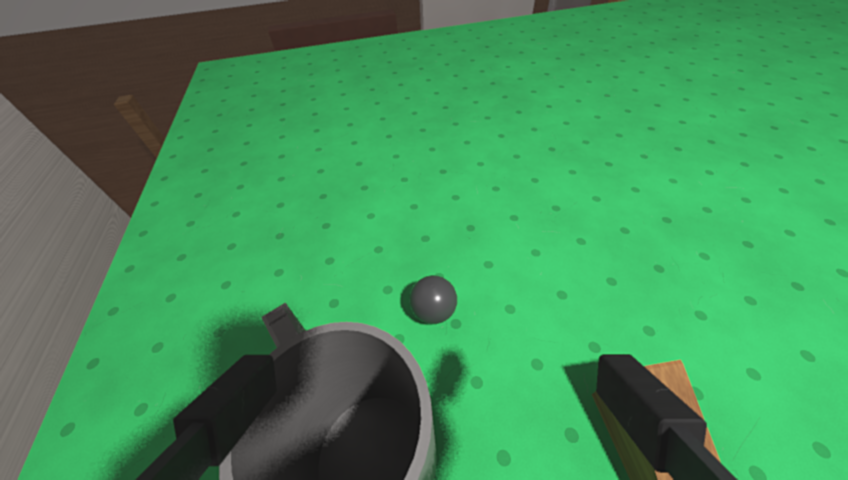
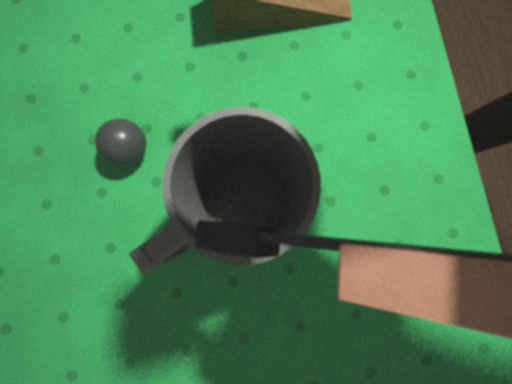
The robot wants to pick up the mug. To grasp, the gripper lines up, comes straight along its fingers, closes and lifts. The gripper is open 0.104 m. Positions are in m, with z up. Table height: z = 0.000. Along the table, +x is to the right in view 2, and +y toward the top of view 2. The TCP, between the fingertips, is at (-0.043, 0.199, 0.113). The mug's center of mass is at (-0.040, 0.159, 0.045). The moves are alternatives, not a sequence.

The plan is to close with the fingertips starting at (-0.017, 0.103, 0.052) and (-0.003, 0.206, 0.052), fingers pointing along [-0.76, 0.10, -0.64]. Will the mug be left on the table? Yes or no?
Yes

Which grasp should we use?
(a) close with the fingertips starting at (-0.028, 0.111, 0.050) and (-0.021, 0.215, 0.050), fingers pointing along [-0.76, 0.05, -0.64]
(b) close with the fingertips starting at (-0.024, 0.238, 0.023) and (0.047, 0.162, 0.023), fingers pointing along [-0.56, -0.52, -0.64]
(a)

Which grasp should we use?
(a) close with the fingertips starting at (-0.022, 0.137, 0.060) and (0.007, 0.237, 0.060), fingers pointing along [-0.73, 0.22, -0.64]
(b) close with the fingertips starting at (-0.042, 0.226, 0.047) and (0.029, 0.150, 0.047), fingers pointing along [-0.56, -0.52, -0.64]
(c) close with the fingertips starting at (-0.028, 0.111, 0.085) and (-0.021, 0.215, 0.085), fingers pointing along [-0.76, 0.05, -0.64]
(c)

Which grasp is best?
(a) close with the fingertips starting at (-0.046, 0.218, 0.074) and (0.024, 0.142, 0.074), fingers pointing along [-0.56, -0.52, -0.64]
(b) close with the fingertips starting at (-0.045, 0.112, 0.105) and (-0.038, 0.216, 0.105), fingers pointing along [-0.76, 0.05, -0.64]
(b)

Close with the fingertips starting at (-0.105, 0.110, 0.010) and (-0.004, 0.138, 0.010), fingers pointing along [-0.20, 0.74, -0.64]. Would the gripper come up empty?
Yes

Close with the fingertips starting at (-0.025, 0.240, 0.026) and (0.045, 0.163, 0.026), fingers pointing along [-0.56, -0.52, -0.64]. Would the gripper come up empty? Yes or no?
Yes

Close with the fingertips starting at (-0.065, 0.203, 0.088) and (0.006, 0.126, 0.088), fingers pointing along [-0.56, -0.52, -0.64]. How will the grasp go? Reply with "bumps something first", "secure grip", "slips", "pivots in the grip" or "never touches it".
secure grip

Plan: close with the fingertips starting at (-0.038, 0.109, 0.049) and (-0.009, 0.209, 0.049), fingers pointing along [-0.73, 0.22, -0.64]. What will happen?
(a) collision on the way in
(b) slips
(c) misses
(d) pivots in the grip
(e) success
e
